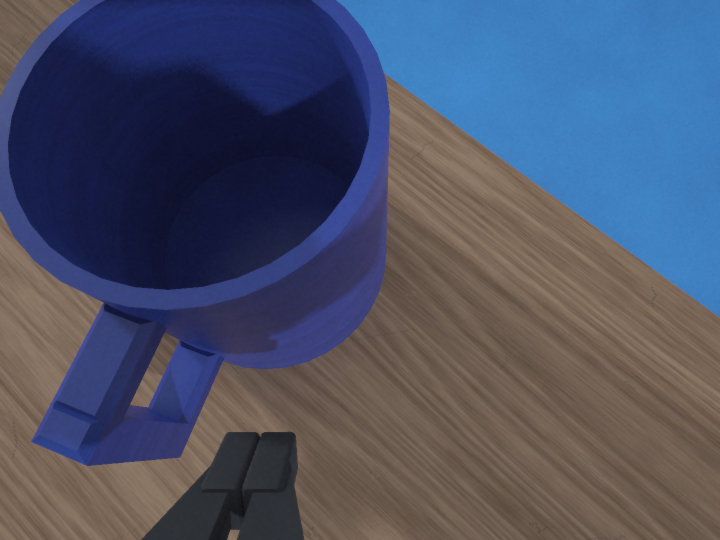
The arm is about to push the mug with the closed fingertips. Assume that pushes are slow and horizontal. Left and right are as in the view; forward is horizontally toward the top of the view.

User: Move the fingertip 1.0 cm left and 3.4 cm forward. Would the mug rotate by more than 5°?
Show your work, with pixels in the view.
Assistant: The push goes from (262, 450) to (226, 282).
In the view, it goes mostly up.
The center of mass is at (238, 232). Projected to the push's height, it's at (210, 191).
The push's line passes through the center of mass.
Pushing up, through the center of mass, slides it with almost no turn.
Answer: No
